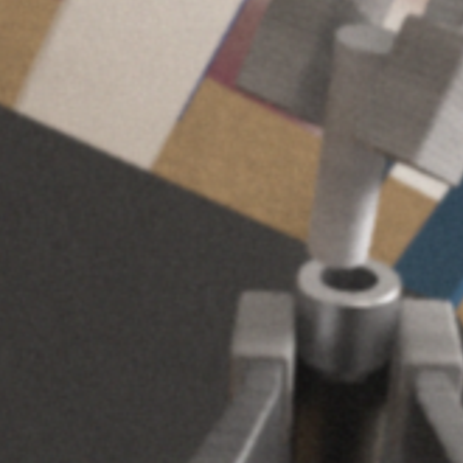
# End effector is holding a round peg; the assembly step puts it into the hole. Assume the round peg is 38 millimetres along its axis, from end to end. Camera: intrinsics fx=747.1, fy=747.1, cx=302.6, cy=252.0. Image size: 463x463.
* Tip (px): [336, 249]
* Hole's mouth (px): [348, 277]
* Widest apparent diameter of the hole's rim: 60 px
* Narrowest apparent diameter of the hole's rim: 29 px
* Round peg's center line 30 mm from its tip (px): [363, 87]
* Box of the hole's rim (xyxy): [318, 263, 378, 292]
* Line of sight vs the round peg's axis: 54°
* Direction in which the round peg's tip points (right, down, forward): [-0.11, 0.79, 0.60]
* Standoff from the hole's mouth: 7.8 mm
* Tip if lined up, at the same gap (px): [351, 238]
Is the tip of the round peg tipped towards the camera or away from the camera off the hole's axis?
Away
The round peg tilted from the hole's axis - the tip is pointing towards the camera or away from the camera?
Away
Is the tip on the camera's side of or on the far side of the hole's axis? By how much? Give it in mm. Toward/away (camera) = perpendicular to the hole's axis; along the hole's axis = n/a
Camera's side, 4.6 mm
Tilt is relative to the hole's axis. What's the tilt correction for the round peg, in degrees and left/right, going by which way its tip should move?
4° right
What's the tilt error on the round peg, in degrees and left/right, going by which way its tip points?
4° left
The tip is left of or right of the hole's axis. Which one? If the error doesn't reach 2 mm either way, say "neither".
Left
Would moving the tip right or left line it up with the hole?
Right
